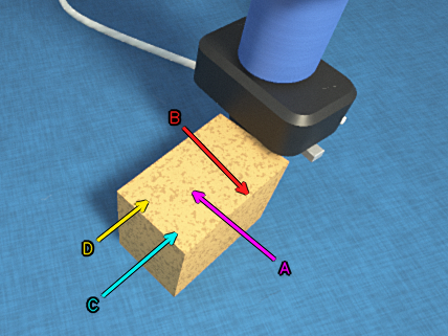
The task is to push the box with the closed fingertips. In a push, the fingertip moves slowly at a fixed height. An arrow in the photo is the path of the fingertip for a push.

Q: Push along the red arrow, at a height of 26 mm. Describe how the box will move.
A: It slides, and turns clockwise by about 50° (seen from above).
